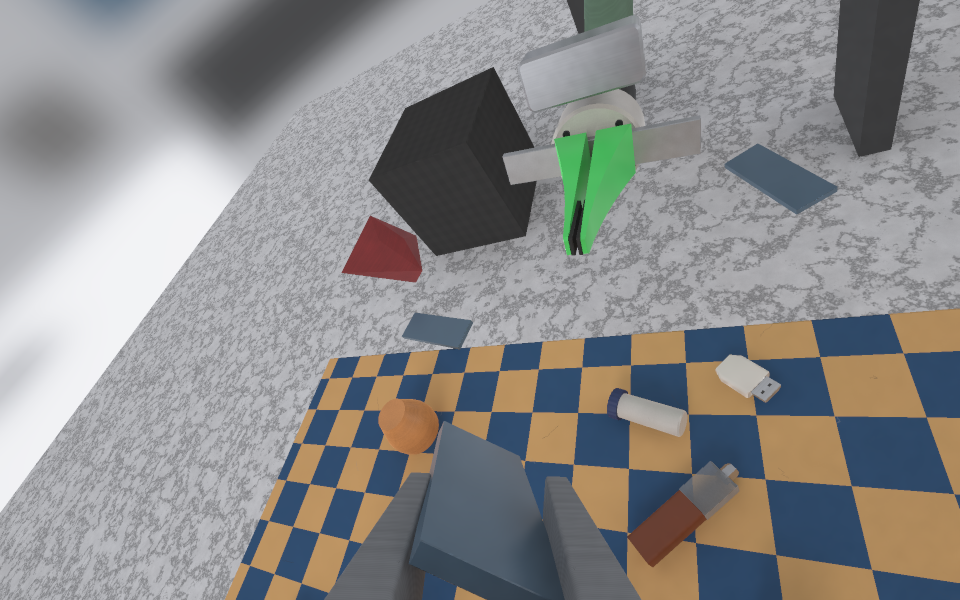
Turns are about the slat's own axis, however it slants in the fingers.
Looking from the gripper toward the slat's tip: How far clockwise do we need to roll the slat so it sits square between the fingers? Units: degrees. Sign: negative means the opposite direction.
-24
